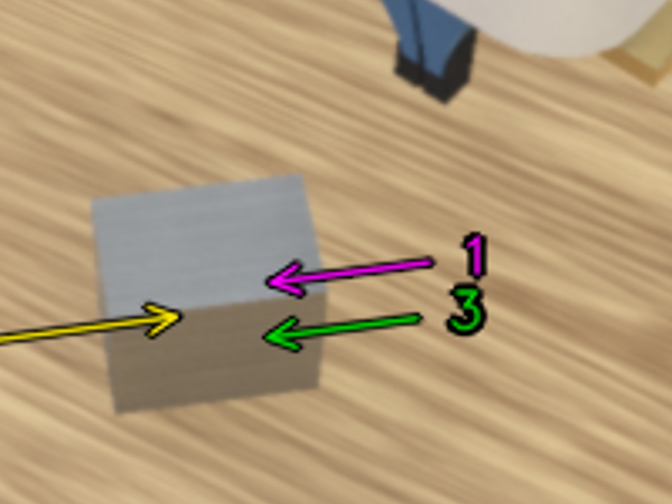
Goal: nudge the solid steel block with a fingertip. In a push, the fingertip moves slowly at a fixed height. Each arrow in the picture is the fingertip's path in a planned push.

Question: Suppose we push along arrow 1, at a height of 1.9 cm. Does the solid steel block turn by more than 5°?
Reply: No
